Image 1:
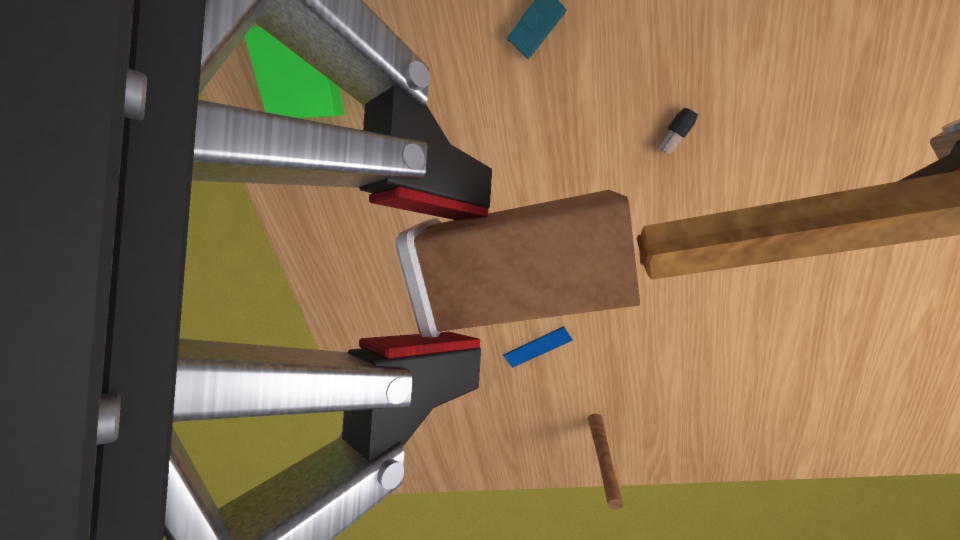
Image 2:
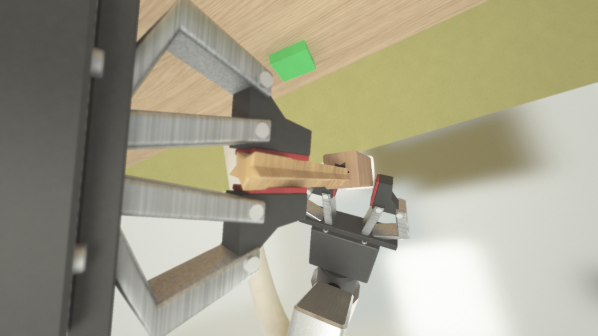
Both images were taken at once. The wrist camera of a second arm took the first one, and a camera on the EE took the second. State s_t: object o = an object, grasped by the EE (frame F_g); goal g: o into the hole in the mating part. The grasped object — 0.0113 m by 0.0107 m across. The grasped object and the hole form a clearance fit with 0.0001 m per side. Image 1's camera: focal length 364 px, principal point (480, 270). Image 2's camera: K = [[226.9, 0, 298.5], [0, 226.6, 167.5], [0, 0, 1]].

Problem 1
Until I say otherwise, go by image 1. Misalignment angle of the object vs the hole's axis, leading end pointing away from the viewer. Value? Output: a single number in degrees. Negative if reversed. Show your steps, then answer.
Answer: Leading end at (642, 252)
50 mm back along its center line: (933, 205)
If it were straight, that would be at (933, 206)
The difference has a component of 0.3 px toward the viewer
At about 5.58 px/mm, that's 0.3 / 5.58 = 0.1 mm
Its back end leans asin(0.1 / 50) = 0° that way
Final answer: 0

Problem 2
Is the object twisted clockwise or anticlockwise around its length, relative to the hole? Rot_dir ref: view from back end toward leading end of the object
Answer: Clockwise

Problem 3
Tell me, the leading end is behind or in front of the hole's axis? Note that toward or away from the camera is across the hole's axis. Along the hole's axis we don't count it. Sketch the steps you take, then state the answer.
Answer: Image 1: leading end at (642, 252), hole at (622, 242)
Image 2: leading end at (342, 176), hole at (340, 170)
Let g be the gap along the axis, d the offset away from image 1's camera, and s the offset downward in image 1
s ≈ 2.8 mm
In image 1 it looks 3.5 mm out along the axis: 0.99 g - 0.16 d = 3.5
In image 2 it looks 3.4 mm across the axis (down is positive): -1.0 d + 0.01 s = 3.4
Solving: g = 3.0 mm, d = -3.4 mm
Final answer: In front

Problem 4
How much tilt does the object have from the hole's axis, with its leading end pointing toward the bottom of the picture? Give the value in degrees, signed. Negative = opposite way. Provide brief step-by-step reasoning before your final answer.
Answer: Leading end at (642, 252)
50 mm back along its center line: (933, 205)
If it were straight, that would be at (933, 206)
The difference has a component of 0.6 px toward the top of the picture
At about 5.5 px/mm, that's 0.6 / 5.5 = 0.1 mm
Its back end leans asin(0.1 / 50) = 0° that way
Final answer: 0
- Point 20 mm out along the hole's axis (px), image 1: (722, 226)
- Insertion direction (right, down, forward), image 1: [-0.96, 0.16, 0.21]
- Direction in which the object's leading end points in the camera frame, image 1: [-0.96, 0.16, 0.21]
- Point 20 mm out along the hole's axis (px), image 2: (329, 168)
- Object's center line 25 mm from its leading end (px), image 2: (327, 175)
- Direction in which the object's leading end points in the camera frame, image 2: [0.48, 0.05, 0.88]
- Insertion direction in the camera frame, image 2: [0.48, 0.06, 0.88]
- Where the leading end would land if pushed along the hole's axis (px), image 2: (344, 176)
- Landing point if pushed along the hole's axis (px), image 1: (627, 255)
